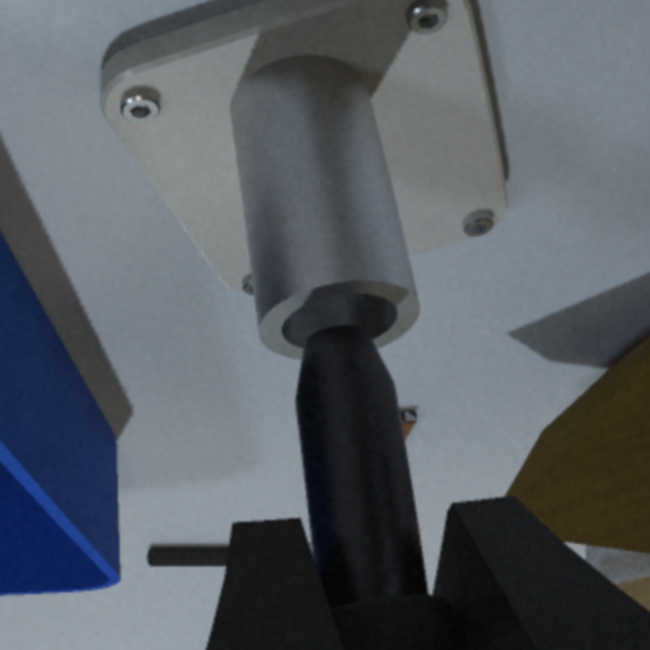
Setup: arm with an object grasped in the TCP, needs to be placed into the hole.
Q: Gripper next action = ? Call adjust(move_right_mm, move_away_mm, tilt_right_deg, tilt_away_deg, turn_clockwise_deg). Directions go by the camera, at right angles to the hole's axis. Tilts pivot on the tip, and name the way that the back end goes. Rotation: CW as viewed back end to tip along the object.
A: adjust(0.6, -0.4, 0, 0, 0)
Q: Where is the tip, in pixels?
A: (336, 341)
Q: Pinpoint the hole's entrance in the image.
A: (339, 323)
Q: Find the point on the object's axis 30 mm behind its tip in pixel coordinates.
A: (375, 618)
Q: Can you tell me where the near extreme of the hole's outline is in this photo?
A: (335, 295)
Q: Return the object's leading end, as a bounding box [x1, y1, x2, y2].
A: [304, 325, 369, 356]
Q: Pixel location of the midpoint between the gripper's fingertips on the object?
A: (367, 569)
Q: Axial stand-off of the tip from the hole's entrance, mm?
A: 2 mm
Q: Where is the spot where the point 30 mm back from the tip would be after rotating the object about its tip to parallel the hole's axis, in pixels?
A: (375, 618)
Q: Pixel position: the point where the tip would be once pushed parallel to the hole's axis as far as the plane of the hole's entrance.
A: (334, 326)
